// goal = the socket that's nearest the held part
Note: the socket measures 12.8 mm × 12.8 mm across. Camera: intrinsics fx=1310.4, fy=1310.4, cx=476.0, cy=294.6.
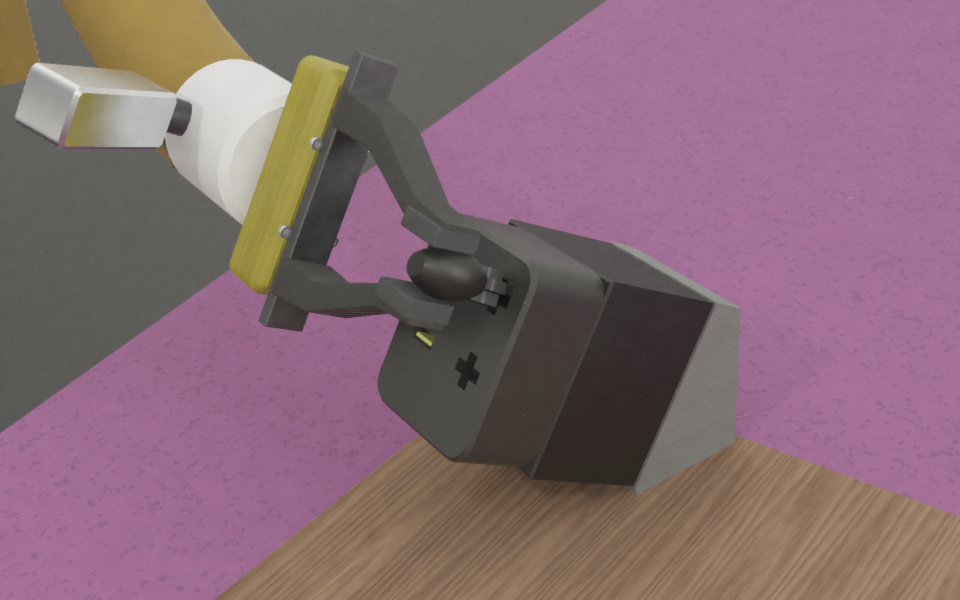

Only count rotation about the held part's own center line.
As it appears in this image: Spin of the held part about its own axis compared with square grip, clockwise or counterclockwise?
Counterclockwise
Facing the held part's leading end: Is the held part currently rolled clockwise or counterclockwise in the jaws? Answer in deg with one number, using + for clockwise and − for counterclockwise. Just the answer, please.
22
